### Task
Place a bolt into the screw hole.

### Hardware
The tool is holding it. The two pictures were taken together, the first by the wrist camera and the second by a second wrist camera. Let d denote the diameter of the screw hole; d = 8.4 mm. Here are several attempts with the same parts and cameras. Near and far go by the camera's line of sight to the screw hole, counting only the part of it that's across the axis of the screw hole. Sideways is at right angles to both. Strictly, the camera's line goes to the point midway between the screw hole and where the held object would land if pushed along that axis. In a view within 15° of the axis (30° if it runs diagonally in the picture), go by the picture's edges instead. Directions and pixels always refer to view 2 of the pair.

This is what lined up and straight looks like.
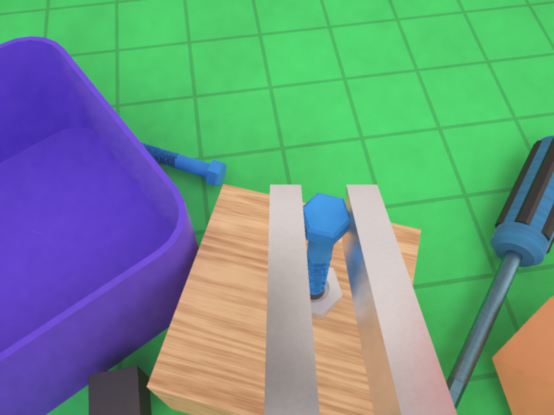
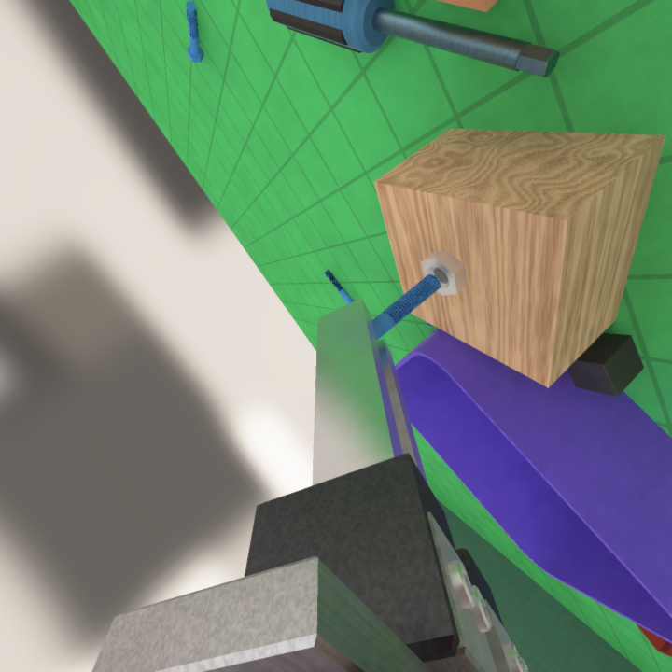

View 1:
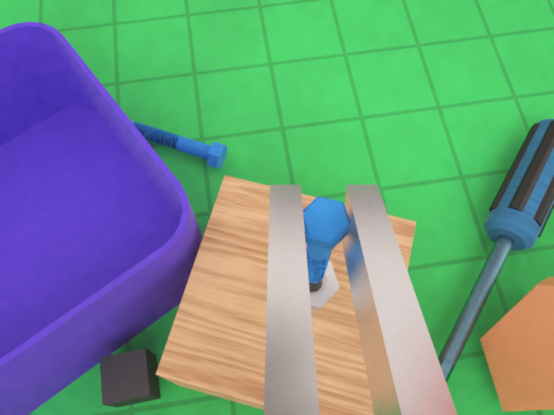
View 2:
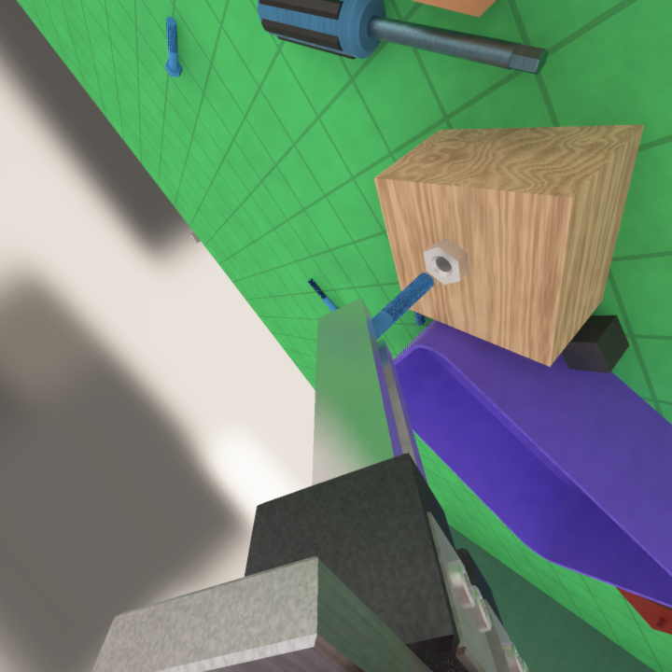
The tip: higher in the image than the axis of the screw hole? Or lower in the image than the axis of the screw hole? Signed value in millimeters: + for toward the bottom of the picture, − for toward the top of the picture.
0.0

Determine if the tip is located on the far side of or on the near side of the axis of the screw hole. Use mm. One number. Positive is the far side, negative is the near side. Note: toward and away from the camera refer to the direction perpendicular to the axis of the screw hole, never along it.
0.0

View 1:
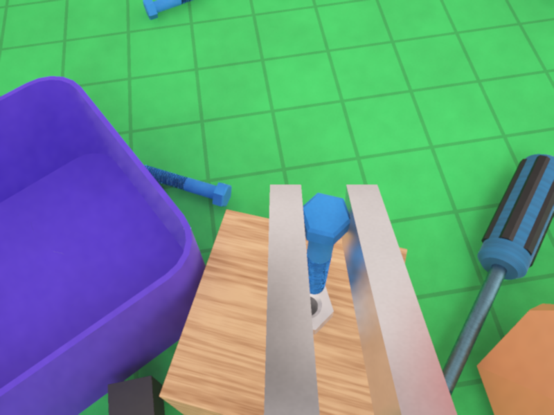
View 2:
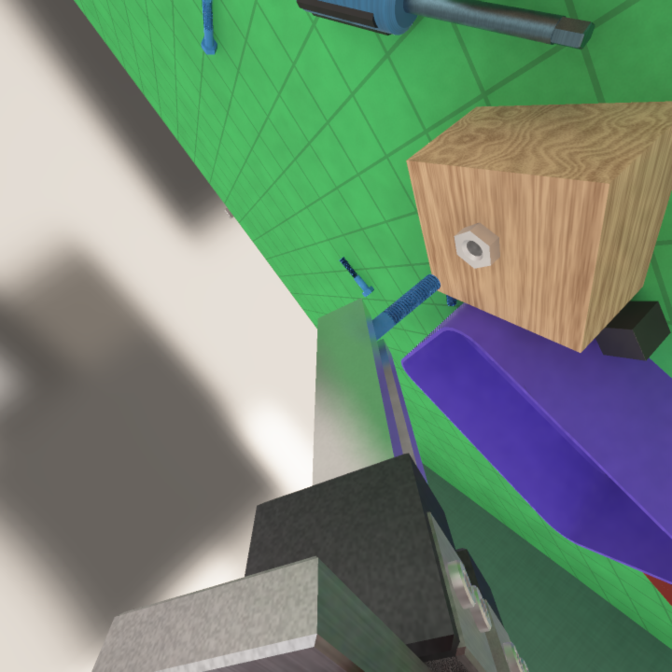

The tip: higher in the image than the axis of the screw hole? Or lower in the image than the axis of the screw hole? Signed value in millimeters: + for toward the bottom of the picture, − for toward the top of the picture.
-1.0

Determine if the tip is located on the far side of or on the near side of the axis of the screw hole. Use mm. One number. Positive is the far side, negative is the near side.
-2.0

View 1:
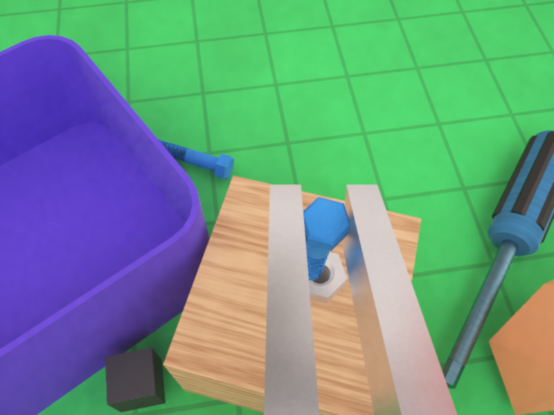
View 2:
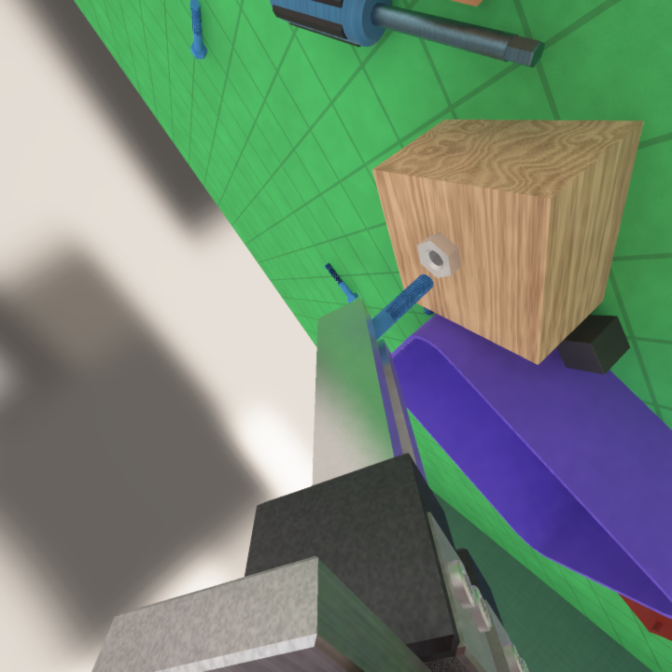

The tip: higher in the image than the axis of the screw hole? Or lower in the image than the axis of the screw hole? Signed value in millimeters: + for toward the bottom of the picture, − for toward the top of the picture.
5.3

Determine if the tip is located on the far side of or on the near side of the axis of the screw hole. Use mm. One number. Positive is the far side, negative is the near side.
-1.0

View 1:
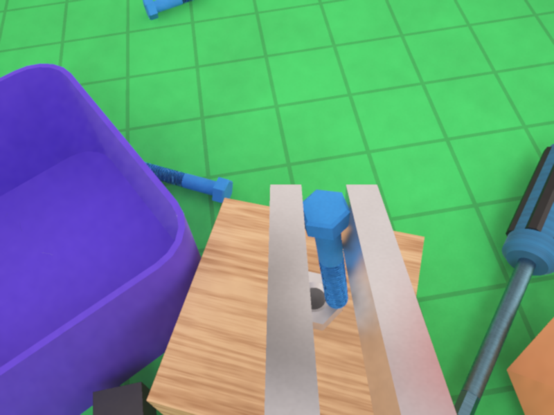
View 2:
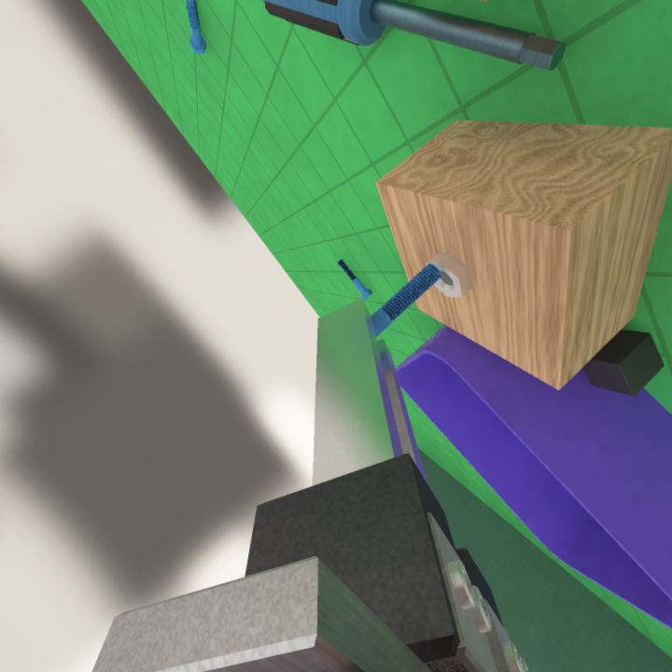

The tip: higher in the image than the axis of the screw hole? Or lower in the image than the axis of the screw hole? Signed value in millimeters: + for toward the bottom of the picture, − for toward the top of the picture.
-5.4

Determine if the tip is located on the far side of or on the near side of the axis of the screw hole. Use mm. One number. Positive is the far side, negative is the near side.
-6.3
